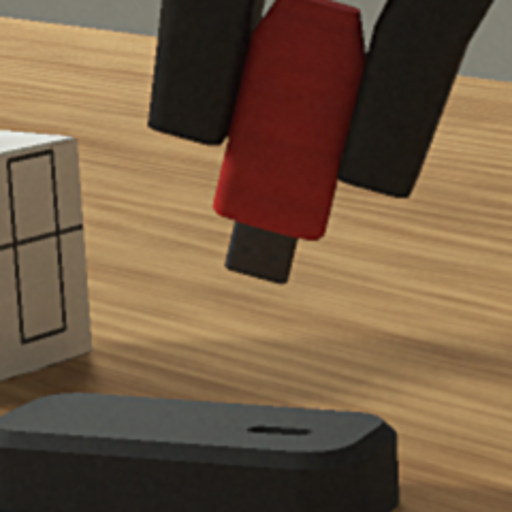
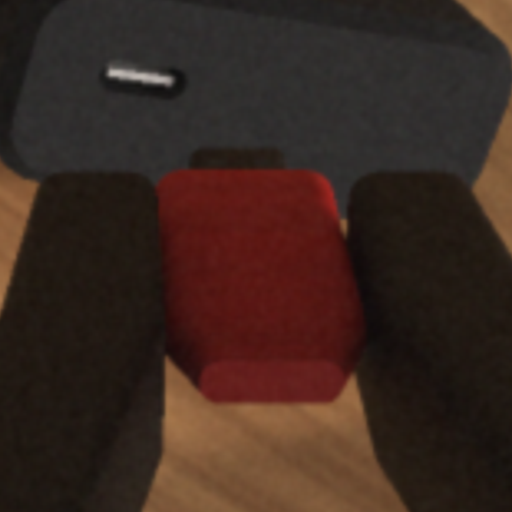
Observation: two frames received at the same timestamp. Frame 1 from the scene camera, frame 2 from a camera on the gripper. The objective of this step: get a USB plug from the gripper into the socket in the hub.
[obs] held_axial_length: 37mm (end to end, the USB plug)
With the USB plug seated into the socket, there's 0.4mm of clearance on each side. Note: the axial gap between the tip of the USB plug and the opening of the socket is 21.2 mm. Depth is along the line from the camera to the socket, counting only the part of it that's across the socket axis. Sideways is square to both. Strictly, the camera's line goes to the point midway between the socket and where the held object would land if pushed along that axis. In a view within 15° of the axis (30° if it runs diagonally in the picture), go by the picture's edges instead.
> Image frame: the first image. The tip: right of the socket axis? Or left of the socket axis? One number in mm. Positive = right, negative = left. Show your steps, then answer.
Tip at (255, 275), socket at (279, 430)
Gap along the axis ≈ 21.2 mm
Pushed straight in, it lands at (264, 436)
Its miss has a component of 15.4 px left
Scale that way ≈ 7.84 px/mm
Offset = 15.4 / 7.84 = 2.0 mm
Final answer: -2.0
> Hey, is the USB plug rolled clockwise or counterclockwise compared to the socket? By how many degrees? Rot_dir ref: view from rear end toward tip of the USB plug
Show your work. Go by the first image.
Across its tip, its midline runs from (224, 266) to (287, 284)
Matched to the socket, that would run from (227, 264) to (284, 286)
So it's rolled about 16° counterclockwise
Final answer: Counterclockwise, 16°
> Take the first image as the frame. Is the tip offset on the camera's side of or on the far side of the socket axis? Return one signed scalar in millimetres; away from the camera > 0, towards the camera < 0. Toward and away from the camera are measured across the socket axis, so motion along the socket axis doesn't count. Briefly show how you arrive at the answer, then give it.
The first image: tip at (255, 275), socket at (279, 430)
The second image: tip at (237, 160), socket at (143, 80)
Let g be the gap along the axis, d the offset away from the first image's camera, and s the offset to the right in the first image
s ≈ -2.0 mm
In the first image it looks 19.8 mm out along the axis: 0.96 g + 0.27 d = 19.8
In the second image it looks 10.1 mm out along the axis: 0.53 g + 0.79 d - 0.32 s = 10.1
Solving: g = 21.3 mm, d = -2.3 mm
Final answer: -2.3
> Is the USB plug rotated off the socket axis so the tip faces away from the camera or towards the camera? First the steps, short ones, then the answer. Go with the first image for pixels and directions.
If it were straight, the USB plug would be seen about 78° from end-on
It's seen about 71° from end-on
Its rear end leans 78 - 71 = 7° towards the camera, so its tip points away from the camera
Final answer: Away
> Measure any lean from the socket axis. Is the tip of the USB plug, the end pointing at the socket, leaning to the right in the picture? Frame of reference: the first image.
No
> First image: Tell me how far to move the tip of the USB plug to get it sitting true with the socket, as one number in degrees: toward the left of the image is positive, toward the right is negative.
-15°
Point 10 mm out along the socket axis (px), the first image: (275, 356)
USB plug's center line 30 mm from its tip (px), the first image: (309, 50)
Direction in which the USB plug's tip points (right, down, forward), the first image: [-0.27, 0.91, 0.32]
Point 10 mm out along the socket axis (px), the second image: (177, 128)
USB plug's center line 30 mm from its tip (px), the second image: (264, 335)
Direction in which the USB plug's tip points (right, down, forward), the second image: [0.00, -0.42, 0.91]
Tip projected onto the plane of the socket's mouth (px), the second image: (159, 55)
